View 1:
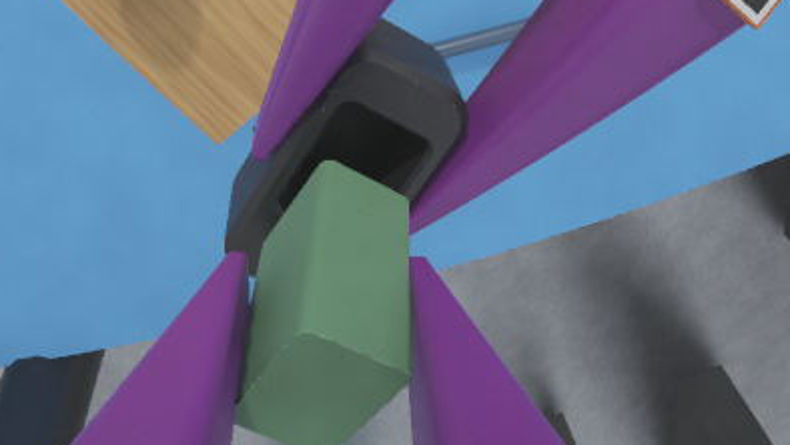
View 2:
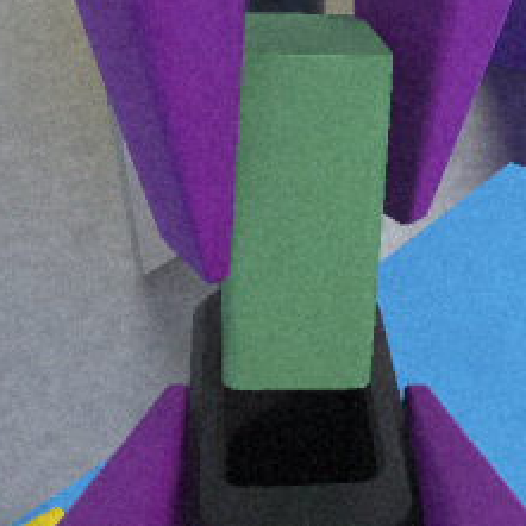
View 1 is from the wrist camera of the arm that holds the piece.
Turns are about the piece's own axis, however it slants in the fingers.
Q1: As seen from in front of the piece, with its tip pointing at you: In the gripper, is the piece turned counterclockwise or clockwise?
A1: counterclockwise
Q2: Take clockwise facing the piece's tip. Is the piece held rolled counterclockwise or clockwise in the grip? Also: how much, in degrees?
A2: 29° counterclockwise
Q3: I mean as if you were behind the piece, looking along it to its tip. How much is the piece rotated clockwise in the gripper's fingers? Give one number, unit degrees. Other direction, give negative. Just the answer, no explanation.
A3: 29
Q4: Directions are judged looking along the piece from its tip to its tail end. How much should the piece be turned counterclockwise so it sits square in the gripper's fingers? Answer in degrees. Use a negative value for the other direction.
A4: -29
